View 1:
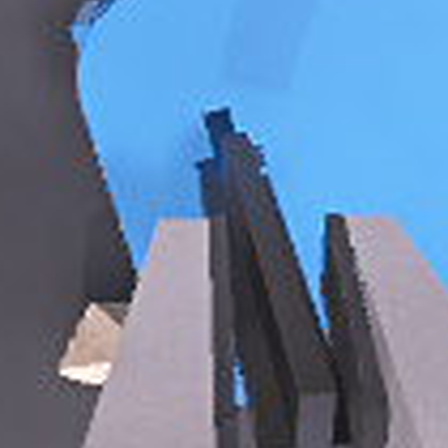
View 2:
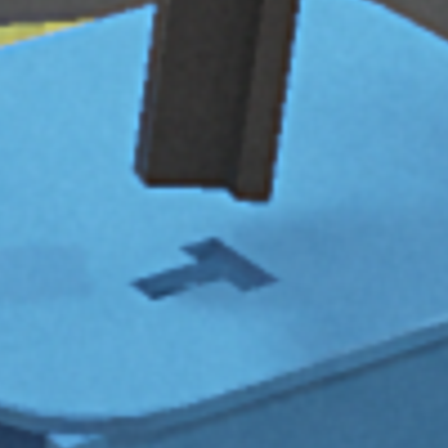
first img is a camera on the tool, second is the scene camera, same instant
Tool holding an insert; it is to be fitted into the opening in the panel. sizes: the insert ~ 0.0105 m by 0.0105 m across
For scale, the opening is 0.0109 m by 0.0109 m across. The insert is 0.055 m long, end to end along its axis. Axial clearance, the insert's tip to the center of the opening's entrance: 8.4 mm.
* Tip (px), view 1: [233, 164]
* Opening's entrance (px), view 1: [224, 143]
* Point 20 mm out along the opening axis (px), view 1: [232, 185]
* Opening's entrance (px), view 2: [193, 275]
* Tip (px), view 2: [195, 182]
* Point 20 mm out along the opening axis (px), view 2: [184, 65]
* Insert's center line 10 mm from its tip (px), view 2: [210, 72]
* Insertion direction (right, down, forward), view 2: [0.07, 0.88, 0.48]
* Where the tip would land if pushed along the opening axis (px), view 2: [199, 269]
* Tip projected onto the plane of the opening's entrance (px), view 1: [230, 147]

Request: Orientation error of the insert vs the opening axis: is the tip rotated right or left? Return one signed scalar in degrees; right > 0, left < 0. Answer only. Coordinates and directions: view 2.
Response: -10.1

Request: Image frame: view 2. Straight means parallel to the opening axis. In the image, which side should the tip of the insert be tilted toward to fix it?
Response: Right

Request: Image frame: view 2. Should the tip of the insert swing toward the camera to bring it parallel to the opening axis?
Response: No

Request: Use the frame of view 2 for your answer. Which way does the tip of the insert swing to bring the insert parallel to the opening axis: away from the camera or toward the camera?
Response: Away

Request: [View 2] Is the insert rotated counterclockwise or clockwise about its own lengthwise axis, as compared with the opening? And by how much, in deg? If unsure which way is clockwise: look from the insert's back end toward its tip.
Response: 14.6° clockwise

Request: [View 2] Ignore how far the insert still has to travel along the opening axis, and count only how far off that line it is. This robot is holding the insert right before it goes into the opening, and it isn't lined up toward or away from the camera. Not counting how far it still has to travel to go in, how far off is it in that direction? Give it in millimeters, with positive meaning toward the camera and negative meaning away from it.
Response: -1 mm

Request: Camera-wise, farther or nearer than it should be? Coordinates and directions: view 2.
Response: Farther
